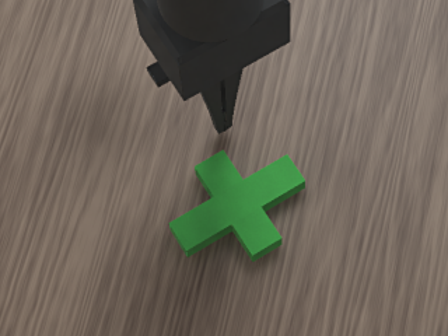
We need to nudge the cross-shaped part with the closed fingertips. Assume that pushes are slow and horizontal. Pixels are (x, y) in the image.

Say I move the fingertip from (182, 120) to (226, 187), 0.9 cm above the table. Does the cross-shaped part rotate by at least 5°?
No
